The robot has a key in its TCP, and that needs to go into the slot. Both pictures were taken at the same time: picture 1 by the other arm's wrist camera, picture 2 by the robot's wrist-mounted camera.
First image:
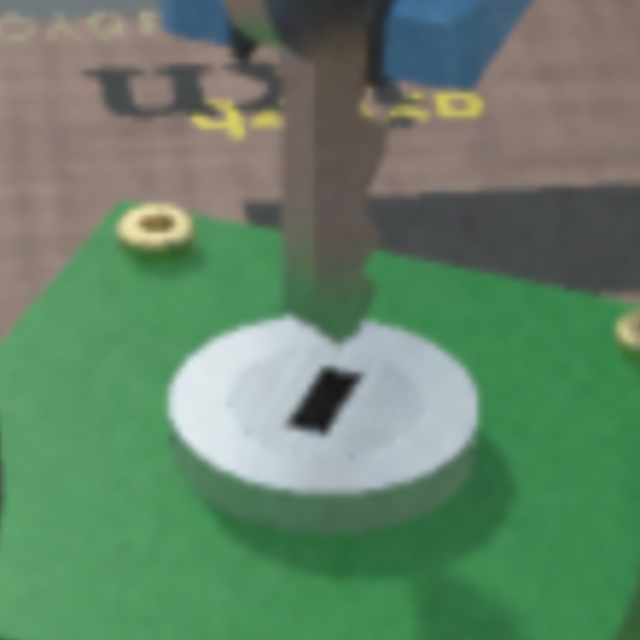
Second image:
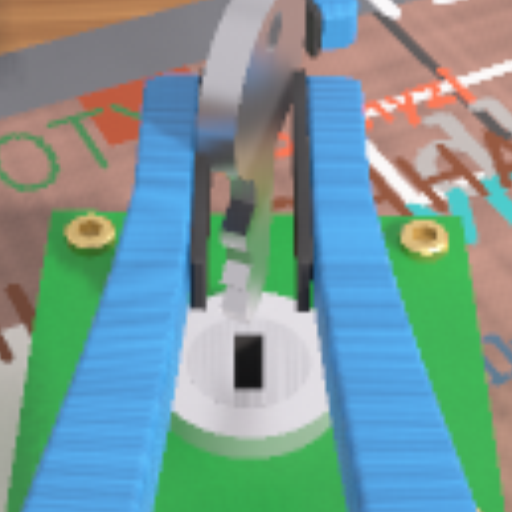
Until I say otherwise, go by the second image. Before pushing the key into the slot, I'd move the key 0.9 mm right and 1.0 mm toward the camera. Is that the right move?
Not yet. Twist the key 21 degrees counterclockwise, as seen from its top. Then make that move, and slide it straight in.
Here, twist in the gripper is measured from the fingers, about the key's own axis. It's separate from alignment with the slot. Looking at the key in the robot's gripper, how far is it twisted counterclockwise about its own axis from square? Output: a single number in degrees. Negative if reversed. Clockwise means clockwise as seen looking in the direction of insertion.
-21
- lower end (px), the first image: (334, 333)
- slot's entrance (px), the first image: (324, 400)
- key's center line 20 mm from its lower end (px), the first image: (336, 77)
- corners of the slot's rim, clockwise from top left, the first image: (322, 365), (364, 374), (326, 437), (283, 427)
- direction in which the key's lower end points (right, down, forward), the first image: [-0.01, 0.84, 0.54]
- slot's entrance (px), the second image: (248, 361)
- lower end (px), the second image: (241, 313)
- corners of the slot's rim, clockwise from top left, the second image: (234, 333), (263, 334), (263, 389), (233, 389)
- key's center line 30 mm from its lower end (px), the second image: (252, 93)
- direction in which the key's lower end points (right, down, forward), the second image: [-0.04, 0.82, 0.57]
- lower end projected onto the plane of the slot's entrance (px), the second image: (240, 354)
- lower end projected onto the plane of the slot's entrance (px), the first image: (331, 410)
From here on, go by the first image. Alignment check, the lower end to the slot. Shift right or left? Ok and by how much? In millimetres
left, 0.5 mm
